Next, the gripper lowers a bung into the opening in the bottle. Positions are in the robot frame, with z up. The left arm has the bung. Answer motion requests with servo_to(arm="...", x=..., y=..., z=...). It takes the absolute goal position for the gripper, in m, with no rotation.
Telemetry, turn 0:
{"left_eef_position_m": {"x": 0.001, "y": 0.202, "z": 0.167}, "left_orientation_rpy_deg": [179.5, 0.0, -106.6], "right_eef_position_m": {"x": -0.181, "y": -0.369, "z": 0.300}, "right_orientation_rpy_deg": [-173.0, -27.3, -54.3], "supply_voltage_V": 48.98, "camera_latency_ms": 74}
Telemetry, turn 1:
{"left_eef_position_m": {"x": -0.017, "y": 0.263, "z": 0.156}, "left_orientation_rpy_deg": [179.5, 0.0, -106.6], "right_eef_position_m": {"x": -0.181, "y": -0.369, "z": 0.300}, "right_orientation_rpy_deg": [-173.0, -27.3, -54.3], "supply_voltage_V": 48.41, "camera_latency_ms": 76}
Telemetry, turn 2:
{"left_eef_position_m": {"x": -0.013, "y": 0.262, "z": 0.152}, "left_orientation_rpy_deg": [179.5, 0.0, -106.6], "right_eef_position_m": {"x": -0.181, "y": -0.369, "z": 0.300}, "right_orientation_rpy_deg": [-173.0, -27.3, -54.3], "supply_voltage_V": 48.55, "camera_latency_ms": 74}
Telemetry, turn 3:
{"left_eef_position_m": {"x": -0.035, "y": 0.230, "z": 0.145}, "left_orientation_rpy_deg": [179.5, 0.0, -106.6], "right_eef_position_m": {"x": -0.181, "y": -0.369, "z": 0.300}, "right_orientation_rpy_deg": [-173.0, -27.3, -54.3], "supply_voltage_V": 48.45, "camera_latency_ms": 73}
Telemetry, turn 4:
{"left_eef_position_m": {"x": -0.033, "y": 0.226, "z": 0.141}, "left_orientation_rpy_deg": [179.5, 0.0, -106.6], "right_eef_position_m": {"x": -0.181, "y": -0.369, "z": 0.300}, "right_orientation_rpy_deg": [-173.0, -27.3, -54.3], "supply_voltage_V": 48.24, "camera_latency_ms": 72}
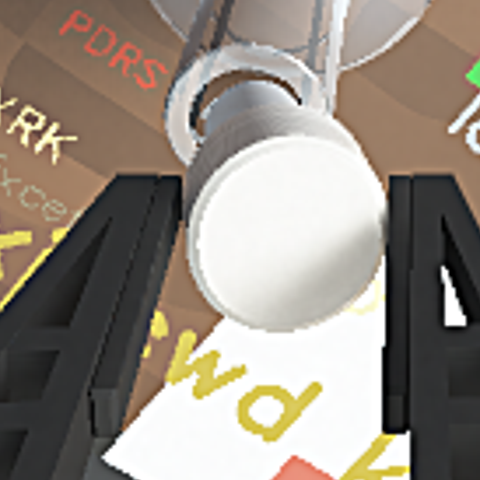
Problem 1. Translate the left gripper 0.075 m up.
servo_to(arm="left", x=-0.033, y=0.226, z=0.216)
